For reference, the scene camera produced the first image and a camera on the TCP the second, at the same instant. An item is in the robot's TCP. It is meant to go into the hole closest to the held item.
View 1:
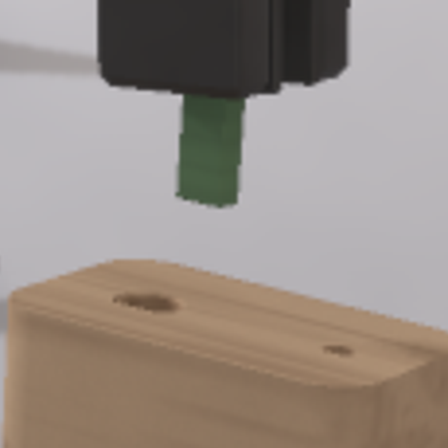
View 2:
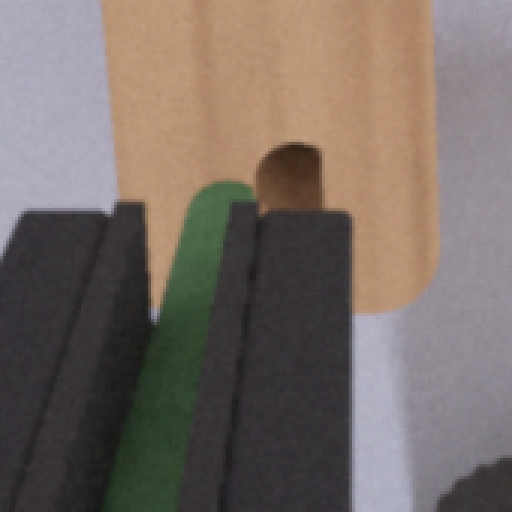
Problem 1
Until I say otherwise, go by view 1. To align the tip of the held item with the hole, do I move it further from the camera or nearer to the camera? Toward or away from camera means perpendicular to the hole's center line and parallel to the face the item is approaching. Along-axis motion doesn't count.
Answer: nearer
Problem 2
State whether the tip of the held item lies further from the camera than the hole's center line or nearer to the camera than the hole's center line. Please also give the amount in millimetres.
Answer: further, 1.7 mm
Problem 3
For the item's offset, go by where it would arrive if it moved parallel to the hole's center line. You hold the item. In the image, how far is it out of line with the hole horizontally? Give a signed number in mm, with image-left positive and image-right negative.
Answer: -6.1 mm
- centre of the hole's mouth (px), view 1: (149, 302)
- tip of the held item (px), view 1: (206, 200)
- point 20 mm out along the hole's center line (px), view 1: (159, 138)
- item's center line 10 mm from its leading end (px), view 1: (212, 117)
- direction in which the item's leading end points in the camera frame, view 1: [-0.07, 0.92, 0.40]
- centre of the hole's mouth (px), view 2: (296, 182)
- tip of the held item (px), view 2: (229, 219)
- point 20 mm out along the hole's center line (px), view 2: (281, 316)
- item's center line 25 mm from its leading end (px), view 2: (182, 441)
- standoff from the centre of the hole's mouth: 12.6 mm
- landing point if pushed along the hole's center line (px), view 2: (244, 144)
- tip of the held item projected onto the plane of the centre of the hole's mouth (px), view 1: (199, 302)
